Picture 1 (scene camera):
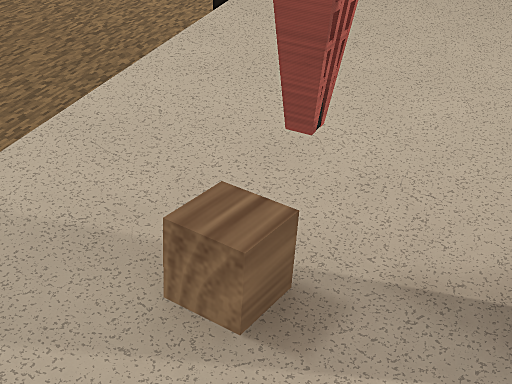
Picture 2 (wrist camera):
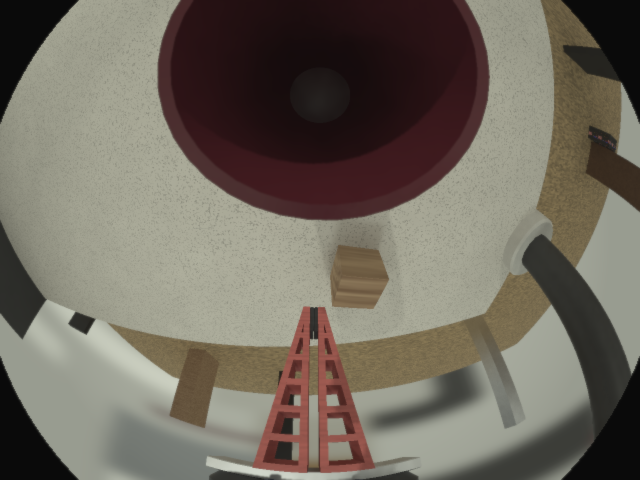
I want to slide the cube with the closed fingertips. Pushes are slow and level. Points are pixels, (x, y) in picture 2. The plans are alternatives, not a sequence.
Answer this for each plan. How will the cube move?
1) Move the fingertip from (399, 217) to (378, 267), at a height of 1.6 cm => It slides, and turns clockwise by about 20° (seen from above).
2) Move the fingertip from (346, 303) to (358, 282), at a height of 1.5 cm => It slides, and turns counterclockwise by about 10° (seen from above).
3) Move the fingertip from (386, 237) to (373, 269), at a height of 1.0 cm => It slides, and turns clockwise by about 30° (seen from above).
